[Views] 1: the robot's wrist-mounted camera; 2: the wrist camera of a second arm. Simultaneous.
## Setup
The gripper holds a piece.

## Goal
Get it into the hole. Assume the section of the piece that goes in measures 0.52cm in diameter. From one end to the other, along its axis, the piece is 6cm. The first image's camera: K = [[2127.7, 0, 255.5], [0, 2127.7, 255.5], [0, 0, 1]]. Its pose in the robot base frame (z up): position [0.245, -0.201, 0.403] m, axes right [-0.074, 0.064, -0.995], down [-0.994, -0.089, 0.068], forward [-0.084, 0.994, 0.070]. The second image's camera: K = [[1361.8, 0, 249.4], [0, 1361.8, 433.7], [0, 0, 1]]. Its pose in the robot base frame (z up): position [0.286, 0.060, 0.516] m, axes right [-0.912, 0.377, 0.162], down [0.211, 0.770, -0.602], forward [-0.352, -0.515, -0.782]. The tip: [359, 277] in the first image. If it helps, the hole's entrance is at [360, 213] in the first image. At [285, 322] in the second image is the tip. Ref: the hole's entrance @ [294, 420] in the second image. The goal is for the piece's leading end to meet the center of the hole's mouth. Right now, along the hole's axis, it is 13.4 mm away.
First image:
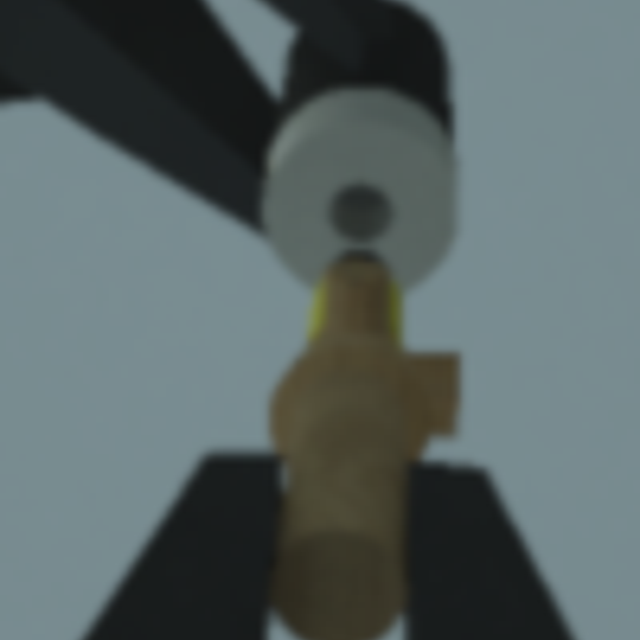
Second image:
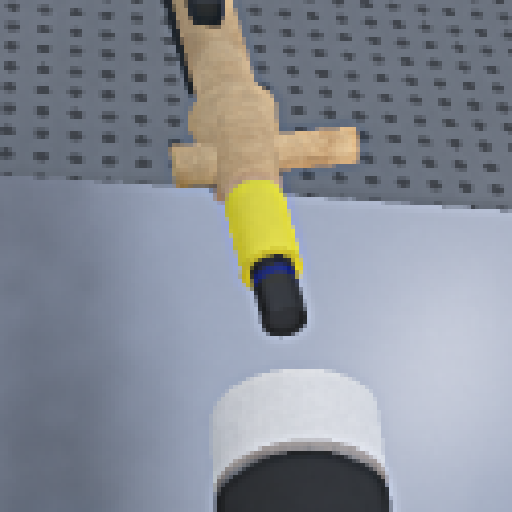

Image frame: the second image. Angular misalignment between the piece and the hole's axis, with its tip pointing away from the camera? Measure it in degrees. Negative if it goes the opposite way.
1.4

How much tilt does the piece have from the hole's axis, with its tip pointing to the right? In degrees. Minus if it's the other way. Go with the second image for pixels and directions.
7.1

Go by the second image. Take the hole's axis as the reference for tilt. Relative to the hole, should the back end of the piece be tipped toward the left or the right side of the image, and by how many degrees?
Toward the right side, 7.1 degrees
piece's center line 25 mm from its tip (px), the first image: [352, 380]
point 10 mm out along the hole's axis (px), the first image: [358, 259]
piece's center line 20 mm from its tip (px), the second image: [252, 193]
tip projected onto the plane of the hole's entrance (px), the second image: [294, 421]
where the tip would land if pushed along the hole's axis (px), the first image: [362, 214]
